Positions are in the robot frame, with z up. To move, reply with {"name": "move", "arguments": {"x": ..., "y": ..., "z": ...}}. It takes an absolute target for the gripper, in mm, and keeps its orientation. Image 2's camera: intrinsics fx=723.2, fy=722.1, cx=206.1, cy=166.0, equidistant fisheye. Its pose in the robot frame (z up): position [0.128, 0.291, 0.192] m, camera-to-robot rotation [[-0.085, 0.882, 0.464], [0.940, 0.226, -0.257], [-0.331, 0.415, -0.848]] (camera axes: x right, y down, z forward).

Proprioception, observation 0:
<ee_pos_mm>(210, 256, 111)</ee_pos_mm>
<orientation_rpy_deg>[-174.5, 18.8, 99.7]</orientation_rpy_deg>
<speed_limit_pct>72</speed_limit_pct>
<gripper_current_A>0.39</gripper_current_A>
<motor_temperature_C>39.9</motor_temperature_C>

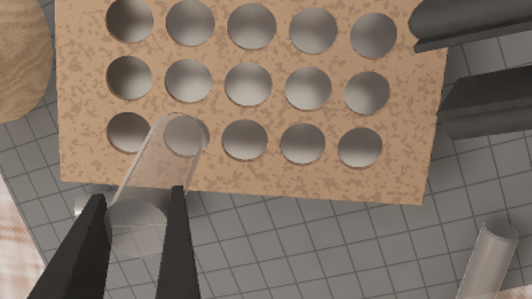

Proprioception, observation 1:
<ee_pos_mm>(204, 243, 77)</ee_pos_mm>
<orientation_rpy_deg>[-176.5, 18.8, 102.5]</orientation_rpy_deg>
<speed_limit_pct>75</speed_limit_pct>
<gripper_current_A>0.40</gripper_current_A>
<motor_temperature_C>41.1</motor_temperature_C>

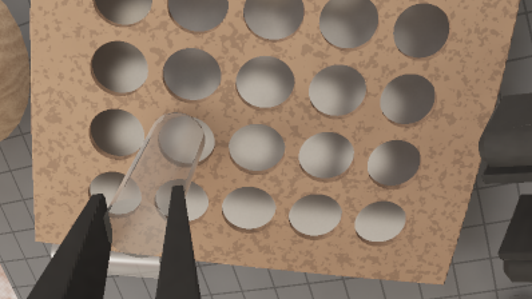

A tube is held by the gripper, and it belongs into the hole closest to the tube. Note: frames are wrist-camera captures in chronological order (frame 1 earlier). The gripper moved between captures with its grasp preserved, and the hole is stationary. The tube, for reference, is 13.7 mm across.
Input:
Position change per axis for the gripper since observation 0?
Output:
(-6, -13, -34)

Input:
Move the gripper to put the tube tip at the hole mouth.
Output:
{"name": "move", "arguments": {"x": 206, "y": 244, "z": 75}}
